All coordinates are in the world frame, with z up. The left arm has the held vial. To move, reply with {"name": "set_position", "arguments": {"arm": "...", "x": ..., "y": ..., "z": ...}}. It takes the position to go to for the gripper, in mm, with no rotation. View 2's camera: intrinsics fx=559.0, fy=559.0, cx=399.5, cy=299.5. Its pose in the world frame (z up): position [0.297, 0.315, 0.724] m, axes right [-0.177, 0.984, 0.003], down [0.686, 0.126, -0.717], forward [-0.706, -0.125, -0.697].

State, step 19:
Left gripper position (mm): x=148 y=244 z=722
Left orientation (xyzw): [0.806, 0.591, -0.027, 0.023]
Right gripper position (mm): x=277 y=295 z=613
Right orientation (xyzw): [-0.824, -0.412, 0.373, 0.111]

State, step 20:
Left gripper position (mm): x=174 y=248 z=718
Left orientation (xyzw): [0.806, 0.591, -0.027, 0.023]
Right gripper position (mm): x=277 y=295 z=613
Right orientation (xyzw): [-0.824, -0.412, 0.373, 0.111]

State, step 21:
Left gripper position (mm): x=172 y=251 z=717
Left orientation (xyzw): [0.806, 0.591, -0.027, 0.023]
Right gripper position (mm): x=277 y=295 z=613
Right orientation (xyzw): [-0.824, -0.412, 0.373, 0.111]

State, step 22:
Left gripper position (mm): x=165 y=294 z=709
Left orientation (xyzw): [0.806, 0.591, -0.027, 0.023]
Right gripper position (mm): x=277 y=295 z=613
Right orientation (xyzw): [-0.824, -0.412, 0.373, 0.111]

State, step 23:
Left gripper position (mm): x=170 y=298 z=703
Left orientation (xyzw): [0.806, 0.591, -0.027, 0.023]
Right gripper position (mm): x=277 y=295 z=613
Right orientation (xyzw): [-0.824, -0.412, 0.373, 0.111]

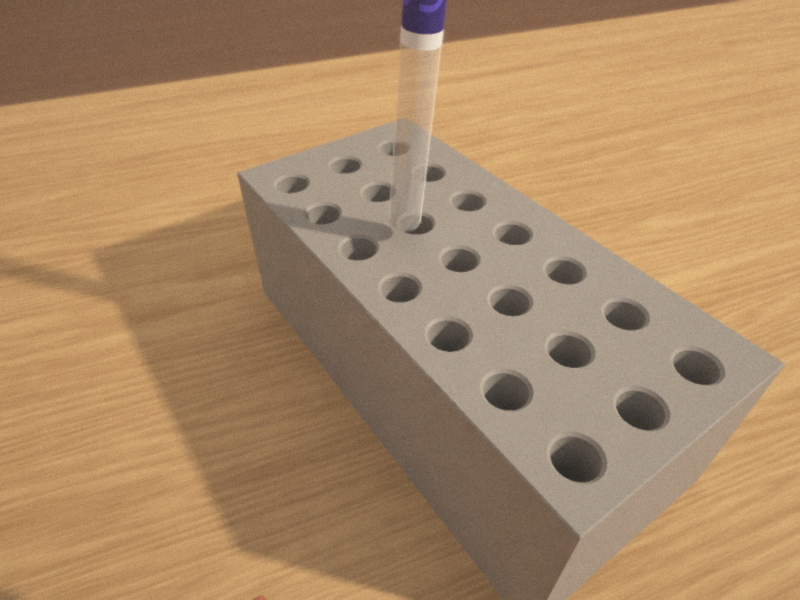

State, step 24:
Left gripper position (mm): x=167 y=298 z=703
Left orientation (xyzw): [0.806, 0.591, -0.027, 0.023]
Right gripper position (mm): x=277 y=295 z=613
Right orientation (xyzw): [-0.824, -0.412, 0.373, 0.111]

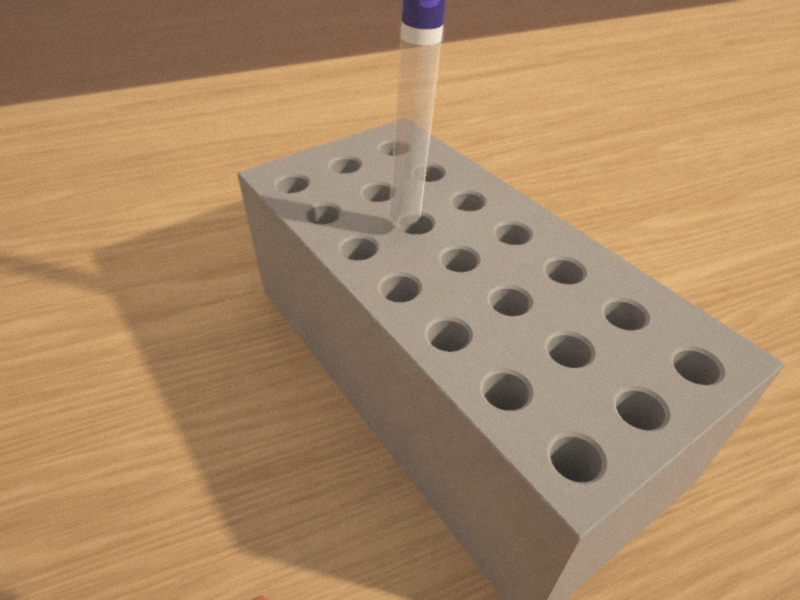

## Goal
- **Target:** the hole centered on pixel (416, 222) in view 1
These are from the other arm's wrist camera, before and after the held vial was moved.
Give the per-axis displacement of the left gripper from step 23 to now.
x=-3 y=0 z=0
